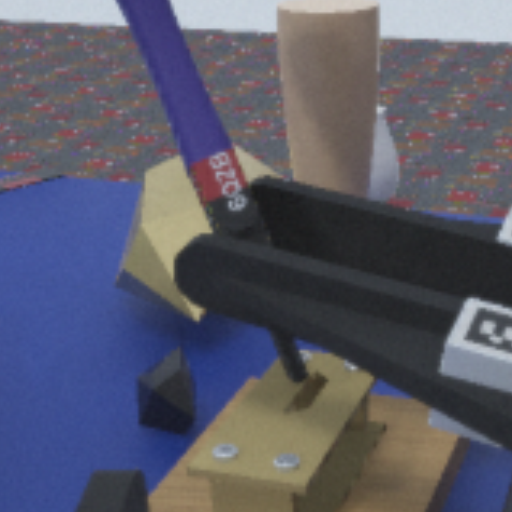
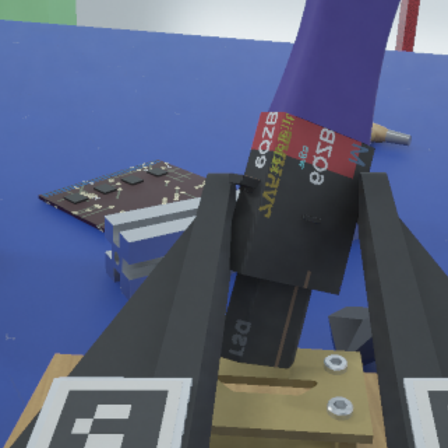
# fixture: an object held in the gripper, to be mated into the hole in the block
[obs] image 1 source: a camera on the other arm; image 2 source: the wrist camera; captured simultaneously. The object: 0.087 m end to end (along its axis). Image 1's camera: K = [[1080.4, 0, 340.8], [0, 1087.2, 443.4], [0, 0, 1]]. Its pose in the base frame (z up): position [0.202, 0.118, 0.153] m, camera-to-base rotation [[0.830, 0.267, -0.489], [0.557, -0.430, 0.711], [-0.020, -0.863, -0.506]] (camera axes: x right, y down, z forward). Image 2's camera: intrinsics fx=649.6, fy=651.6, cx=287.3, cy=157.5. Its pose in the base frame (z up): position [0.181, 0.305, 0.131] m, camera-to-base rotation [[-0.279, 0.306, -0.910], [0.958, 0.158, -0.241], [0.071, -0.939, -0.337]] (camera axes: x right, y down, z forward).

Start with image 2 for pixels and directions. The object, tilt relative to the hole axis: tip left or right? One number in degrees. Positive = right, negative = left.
-11
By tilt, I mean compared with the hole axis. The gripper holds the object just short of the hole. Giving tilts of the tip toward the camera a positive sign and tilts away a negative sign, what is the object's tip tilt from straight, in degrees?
+27°
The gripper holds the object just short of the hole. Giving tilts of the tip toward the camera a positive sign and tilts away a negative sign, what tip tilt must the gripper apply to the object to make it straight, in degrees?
-27°
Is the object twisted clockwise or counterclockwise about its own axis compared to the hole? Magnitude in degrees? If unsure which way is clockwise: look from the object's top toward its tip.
Counterclockwise, 31°
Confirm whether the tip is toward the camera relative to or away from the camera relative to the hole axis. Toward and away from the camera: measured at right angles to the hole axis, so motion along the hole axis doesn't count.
Away
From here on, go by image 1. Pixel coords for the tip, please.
(299,378)
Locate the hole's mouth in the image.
(308,392)
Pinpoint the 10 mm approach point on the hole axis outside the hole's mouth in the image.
(307,348)
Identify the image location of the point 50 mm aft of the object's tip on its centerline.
(202,143)
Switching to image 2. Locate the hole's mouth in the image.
(266,385)
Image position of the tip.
(259,363)
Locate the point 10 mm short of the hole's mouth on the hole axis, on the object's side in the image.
(270,340)
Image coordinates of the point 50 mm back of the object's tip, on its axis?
(324,110)
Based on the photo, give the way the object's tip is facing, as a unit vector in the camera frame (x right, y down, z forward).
[-0.25, 0.96, -0.12]
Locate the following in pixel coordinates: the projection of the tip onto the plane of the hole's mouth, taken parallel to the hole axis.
(258,380)
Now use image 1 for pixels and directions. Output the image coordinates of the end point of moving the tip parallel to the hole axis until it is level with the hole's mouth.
(300,395)
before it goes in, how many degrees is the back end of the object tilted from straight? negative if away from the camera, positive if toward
-21°
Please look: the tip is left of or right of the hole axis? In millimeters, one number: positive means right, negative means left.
-1.8
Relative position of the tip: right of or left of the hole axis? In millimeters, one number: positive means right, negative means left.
-1.8
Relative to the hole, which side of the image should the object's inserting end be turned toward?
Left
